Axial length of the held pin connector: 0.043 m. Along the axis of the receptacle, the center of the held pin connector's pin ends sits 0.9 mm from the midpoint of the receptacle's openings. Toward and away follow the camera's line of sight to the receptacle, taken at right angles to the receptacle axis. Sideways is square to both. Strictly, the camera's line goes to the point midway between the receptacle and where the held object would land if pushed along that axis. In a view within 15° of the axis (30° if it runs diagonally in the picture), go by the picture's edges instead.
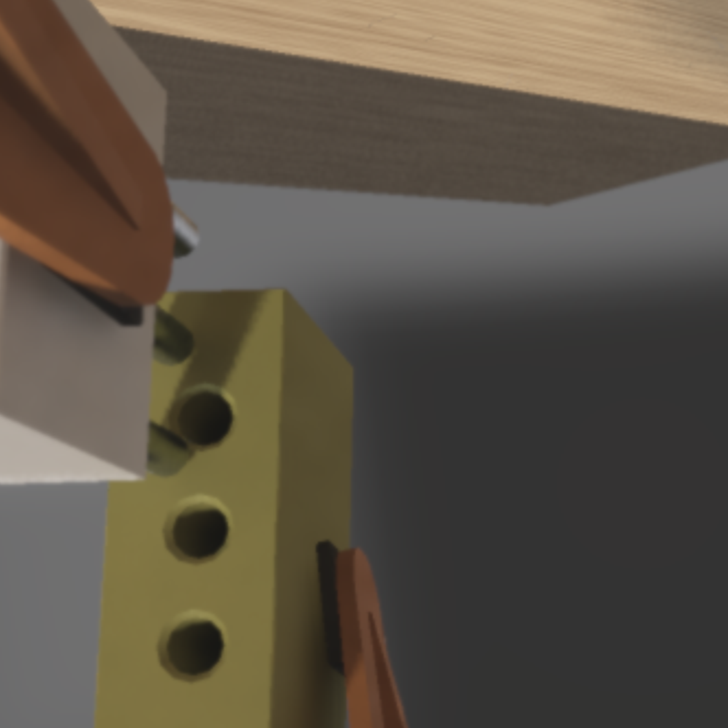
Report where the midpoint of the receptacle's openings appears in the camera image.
[198, 529]

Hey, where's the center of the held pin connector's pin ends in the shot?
[172, 344]

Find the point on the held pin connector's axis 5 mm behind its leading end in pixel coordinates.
[152, 329]

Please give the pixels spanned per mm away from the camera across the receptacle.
9.3

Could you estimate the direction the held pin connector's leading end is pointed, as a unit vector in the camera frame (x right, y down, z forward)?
[0.04, 0.19, 0.98]

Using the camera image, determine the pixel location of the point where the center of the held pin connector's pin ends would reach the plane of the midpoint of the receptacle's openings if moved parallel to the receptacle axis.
[175, 346]

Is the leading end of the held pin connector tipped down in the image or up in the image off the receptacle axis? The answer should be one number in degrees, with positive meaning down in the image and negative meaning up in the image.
-1

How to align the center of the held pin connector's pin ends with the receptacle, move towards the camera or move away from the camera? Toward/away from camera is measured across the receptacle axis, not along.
Towards

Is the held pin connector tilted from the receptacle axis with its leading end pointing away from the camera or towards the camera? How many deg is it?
2 degrees towards

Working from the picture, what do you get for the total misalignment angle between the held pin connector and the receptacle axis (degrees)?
2
